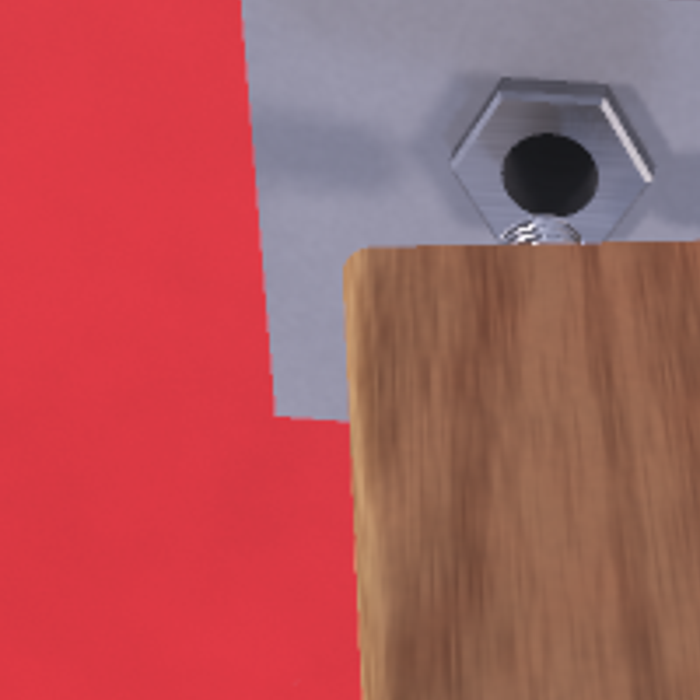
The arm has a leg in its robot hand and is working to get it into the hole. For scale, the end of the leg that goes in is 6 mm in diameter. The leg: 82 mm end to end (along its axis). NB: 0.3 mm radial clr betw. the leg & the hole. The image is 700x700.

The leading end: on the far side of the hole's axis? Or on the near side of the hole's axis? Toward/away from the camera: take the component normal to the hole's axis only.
far side

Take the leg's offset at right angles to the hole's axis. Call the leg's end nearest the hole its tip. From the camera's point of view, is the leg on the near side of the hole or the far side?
The far side.

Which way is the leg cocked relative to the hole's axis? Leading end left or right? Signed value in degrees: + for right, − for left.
-9

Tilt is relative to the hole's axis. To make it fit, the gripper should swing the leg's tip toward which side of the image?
Right

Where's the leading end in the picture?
(540, 250)

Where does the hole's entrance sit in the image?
(549, 176)

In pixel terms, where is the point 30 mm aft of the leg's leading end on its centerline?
(568, 562)

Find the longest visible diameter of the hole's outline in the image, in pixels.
98 px

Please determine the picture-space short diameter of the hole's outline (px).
84 px

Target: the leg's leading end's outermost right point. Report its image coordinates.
(583, 254)

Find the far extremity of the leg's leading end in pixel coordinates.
(533, 286)

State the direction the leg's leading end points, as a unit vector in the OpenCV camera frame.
[-0.05, -0.63, 0.77]

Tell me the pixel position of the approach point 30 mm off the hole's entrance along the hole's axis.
(496, 453)

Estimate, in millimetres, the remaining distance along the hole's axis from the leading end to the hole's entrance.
6 mm

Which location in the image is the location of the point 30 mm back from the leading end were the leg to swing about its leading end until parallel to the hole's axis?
(482, 551)
